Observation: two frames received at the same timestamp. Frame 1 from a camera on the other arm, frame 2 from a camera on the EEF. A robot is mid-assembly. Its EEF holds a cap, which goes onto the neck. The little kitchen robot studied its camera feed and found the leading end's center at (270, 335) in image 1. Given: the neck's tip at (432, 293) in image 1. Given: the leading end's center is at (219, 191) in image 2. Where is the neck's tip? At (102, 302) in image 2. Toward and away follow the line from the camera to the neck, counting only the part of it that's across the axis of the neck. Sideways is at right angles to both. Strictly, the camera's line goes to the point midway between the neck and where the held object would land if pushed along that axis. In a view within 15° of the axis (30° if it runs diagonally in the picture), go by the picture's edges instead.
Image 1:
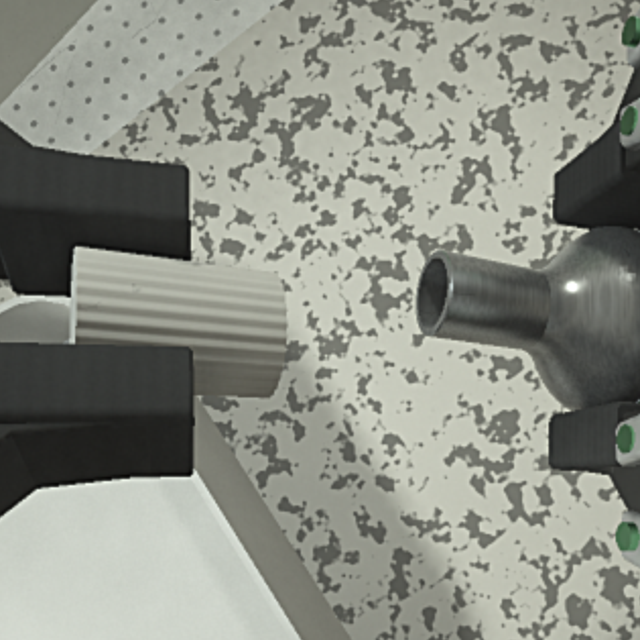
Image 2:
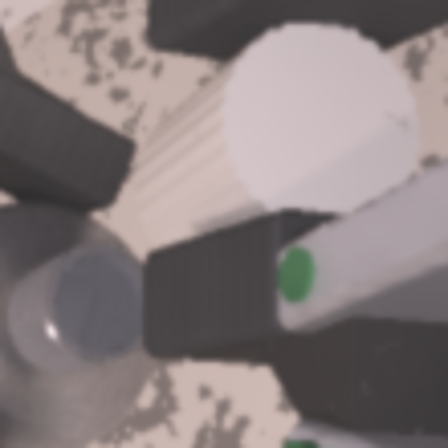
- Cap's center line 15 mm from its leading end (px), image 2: (272, 157)
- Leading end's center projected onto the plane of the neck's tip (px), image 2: (145, 228)
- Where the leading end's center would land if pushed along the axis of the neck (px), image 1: (426, 355)
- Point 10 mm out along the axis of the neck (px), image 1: (377, 283)
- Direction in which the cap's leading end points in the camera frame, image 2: [-0.26, 0.11, 0.96]
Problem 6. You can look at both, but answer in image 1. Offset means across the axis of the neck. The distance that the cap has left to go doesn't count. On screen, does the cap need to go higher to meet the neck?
Yes
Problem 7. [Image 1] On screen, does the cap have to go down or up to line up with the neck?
Up
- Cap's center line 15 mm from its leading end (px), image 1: (166, 326)
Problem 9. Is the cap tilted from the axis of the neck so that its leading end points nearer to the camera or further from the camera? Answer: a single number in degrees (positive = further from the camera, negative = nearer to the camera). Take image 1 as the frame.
1
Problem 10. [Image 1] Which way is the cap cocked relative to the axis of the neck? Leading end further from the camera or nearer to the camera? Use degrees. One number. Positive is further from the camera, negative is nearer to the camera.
1
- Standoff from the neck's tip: 26.8 mm
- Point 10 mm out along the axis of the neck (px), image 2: (125, 293)
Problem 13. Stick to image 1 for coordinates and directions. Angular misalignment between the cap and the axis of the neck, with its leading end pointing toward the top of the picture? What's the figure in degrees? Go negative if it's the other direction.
2
